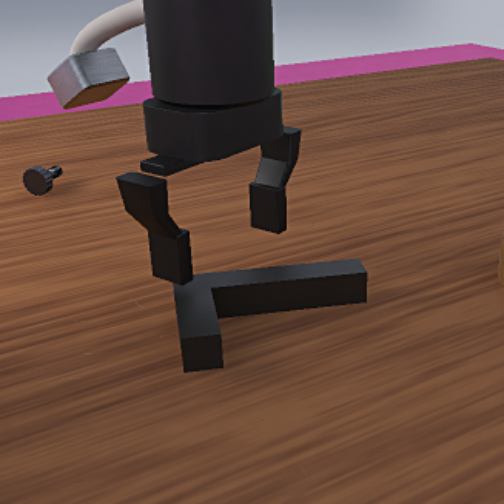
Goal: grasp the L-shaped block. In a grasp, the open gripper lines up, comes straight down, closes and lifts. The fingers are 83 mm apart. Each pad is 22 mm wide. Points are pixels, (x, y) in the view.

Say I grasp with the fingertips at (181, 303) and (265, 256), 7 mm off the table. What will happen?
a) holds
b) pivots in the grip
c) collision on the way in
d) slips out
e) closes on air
c
